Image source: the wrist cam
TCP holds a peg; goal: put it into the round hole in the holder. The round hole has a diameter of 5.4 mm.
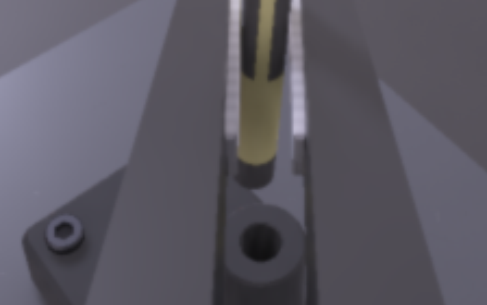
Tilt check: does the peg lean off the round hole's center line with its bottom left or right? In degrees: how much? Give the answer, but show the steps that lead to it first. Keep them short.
Bottom at [252, 175]
20 mm back along its center line: [262, 56]
If it were straight, that would be at [251, 65]
The difference has a component of 11.9 px right
At about 9.16 px/mm, that's 11.9 / 9.16 = 1.3 mm
Its top leans asin(1.3 / 20) = 4° that way, so its bottom points left
Final answer: Left, 4 degrees

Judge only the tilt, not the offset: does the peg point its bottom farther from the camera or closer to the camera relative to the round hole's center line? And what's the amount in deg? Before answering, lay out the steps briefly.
If it were straight, the peg would be seen about 35° from end-on
It's seen about 38° from end-on
Its top leans 38 - 35 = 3° farther from the camera, so its bottom points closer to the camera
Final answer: Closer, 3 degrees

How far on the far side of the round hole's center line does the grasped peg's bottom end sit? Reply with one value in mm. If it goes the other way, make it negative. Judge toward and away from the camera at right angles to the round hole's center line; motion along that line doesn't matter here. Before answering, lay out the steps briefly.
Bottom at [252, 175], round hole at [261, 242]
Gap along the axis ≈ 15.6 mm
Pushed straight in, it lands at [253, 247]
Its miss has a component of 5.7 px closer to the camera
Scale that way ≈ 7.09 px/mm
Offset = 5.7 / 7.09 = 0.8 mm
Final answer: -0.8

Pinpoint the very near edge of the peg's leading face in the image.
[252, 188]

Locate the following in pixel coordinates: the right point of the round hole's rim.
[281, 241]

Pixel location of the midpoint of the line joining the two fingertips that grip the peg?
[265, 0]

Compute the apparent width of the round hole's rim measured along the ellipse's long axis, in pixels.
41 px

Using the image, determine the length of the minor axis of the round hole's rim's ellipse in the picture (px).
38 px

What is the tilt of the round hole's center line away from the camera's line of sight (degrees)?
31 degrees

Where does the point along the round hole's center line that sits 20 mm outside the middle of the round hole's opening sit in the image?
[260, 147]
